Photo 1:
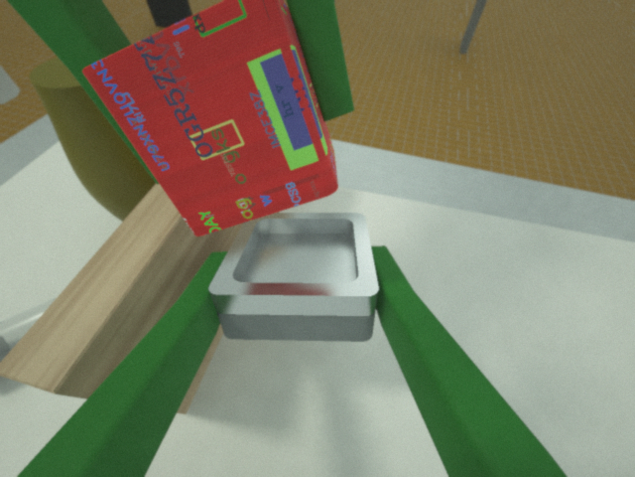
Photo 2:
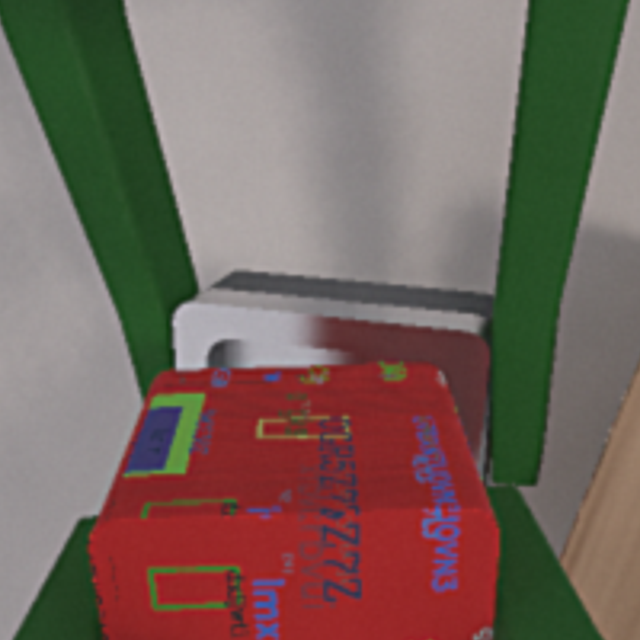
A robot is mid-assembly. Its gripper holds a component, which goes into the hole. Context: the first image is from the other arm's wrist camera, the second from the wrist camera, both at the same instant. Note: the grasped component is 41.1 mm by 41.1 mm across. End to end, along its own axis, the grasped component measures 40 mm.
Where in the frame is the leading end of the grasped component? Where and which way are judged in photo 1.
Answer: (273, 187)

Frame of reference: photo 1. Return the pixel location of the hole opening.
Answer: (300, 245)

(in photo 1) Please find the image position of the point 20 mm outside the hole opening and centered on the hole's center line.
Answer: (296, 199)

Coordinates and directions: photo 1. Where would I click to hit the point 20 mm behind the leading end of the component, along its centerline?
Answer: (243, 121)

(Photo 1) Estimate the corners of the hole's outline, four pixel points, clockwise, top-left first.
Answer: (258, 218), (352, 218), (359, 283), (228, 282)

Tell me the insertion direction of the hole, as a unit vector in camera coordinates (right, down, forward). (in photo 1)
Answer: [0.02, 0.83, 0.56]

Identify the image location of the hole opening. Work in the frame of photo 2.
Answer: (323, 464)

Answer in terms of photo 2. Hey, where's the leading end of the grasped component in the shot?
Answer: (303, 495)

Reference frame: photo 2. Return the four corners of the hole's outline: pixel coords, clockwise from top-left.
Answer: (204, 335), (452, 363), (435, 585), (216, 547)

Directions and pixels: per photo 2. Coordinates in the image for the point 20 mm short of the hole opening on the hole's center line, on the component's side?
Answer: (287, 517)

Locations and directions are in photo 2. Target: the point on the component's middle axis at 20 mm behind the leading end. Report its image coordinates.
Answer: (302, 573)

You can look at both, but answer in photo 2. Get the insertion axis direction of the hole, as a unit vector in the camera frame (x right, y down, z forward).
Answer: [0.27, -0.44, 0.86]

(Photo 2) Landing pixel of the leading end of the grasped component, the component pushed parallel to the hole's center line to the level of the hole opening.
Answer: (353, 419)

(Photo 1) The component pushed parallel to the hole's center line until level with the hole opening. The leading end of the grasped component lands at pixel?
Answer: (283, 260)

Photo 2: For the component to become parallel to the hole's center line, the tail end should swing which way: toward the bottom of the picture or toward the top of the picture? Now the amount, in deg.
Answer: 0.9 deg up

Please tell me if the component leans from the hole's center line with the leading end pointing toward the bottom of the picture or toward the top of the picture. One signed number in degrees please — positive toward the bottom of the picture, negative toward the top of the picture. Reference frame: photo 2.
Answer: -0.9

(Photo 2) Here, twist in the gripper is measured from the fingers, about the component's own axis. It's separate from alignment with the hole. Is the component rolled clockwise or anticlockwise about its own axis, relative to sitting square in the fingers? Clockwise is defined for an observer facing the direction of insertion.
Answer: clockwise

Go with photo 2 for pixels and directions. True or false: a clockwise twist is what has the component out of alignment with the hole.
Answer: False

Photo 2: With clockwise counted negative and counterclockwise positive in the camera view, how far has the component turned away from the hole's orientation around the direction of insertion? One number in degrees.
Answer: +2.0°

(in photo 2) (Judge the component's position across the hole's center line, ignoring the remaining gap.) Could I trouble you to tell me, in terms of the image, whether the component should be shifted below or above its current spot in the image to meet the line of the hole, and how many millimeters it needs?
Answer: Below, 9.7 mm

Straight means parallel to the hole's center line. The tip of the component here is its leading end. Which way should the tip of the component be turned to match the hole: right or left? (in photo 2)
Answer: Right

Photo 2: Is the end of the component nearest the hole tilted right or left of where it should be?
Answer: left

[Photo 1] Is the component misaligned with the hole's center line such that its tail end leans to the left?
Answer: yes

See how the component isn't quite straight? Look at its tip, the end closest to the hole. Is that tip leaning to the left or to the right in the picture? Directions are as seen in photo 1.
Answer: Right
